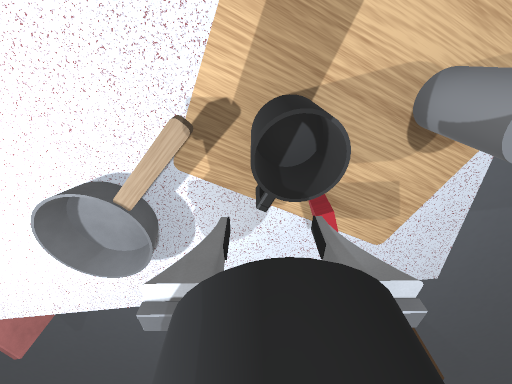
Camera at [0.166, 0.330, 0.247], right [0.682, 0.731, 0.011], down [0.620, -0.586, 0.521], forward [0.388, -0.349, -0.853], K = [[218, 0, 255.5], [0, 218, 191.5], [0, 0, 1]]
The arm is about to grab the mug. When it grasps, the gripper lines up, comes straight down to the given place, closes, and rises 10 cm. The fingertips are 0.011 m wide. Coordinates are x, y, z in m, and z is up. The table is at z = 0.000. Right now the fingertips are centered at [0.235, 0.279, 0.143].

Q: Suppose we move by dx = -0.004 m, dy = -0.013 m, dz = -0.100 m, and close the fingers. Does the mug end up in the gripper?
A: Yes.

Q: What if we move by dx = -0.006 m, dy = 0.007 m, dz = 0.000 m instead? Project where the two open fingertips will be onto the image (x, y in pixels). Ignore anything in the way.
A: [230, 211] and [314, 210]

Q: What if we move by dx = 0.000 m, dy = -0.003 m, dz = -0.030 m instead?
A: [230, 198] and [298, 198]

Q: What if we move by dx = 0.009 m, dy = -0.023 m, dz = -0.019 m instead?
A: [219, 230] and [286, 229]

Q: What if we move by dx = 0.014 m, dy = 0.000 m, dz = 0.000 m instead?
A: [245, 235] and [324, 234]

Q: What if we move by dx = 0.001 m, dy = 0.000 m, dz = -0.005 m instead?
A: [231, 219] and [310, 218]

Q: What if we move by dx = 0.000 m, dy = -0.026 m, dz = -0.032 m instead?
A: [210, 214] and [275, 214]

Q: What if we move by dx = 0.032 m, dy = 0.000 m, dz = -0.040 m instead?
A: [262, 214] and [323, 213]

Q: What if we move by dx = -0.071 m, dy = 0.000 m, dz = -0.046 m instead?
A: [159, 118] and [234, 118]
